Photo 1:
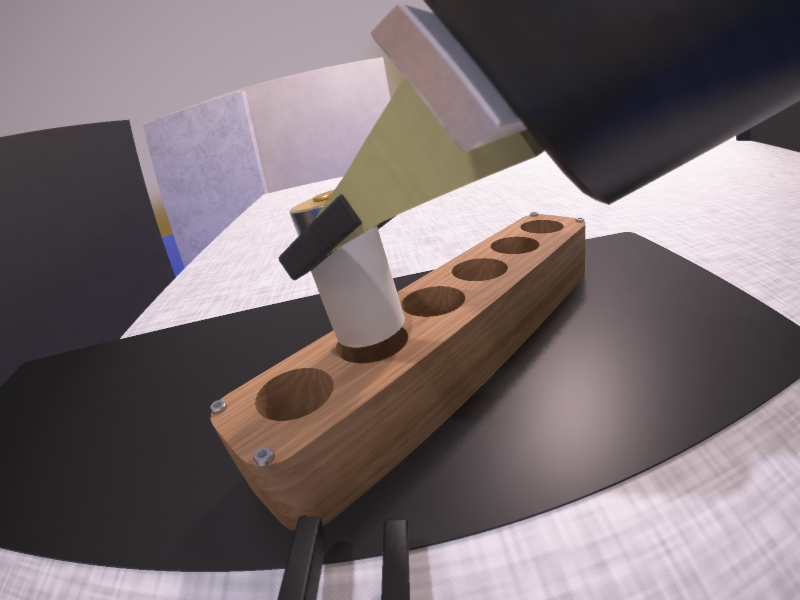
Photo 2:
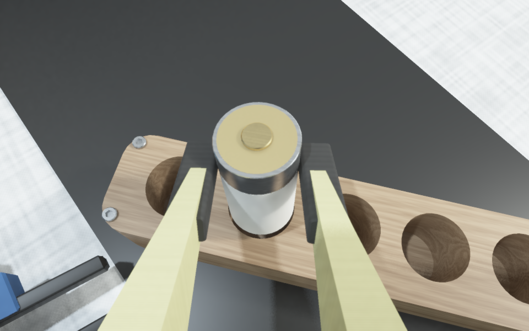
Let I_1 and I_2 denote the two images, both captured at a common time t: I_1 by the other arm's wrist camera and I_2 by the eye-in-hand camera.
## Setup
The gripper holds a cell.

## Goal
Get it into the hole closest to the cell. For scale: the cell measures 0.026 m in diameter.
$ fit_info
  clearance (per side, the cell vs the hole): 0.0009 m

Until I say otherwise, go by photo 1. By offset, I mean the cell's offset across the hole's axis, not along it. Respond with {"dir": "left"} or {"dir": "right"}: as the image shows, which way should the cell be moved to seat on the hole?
{"dir": "left"}

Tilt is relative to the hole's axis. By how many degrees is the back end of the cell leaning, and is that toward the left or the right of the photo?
5.7°, toward the left.

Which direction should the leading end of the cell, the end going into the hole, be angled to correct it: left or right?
left

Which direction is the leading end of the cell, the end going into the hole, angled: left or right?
right

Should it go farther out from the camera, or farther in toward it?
Farther out from the camera, 1 mm.

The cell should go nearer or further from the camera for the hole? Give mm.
Further, 1 mm.

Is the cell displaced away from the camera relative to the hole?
No

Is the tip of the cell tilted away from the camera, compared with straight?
No

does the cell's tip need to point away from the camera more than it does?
yes

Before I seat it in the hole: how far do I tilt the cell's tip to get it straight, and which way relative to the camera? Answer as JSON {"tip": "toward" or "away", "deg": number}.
{"tip": "away", "deg": 1.6}
